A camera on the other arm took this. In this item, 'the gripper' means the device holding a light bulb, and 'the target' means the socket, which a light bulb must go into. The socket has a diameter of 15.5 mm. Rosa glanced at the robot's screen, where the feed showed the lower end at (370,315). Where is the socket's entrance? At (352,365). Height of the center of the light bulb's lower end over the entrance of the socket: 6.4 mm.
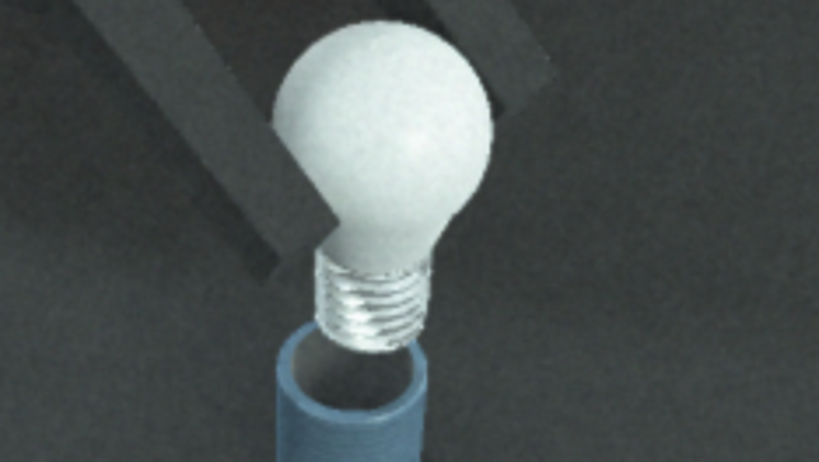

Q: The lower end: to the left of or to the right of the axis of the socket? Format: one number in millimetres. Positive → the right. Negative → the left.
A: 1.9

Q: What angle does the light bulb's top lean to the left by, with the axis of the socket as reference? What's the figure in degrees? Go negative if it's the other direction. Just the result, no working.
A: 0

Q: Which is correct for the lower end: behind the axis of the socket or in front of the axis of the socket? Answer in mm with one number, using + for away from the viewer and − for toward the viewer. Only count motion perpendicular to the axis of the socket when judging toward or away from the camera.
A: 2.6

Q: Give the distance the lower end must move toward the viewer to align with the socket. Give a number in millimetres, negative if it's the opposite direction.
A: 2.6
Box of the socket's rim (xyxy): [290, 321, 414, 411]
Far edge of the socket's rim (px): (355,321)
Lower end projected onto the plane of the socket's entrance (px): (368,351)
